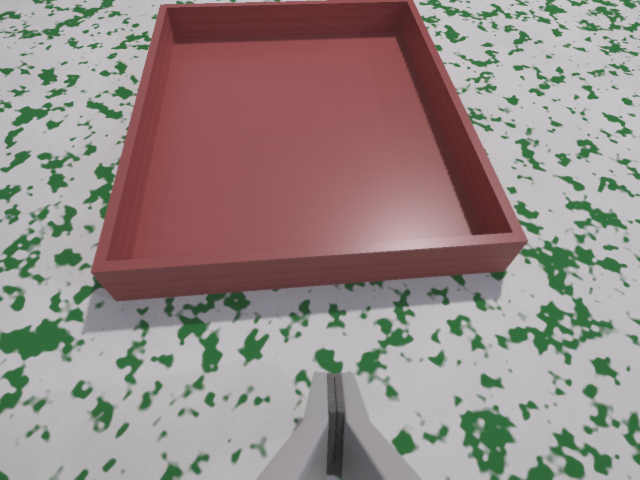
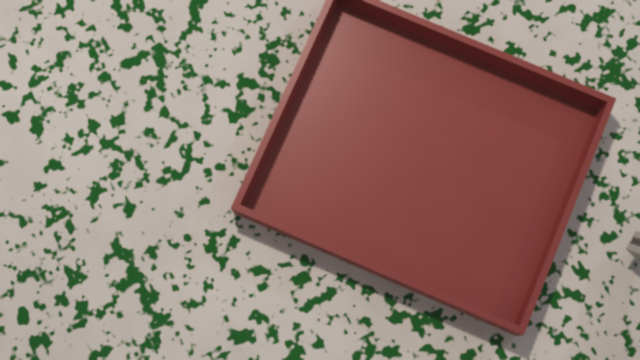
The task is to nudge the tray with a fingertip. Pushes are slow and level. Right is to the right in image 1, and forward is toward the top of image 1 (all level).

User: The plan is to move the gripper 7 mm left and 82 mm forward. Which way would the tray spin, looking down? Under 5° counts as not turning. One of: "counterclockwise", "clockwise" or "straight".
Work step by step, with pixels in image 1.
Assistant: The push goes from (332, 400) to (311, 193).
In image 1, it goes mostly up.
The center of mass is at (300, 121). Projected to the push's height, it's at (300, 114).
The push's line passes through the center of mass.
Pushing up, through the center of mass, slides it with almost no turn.
Answer: straight
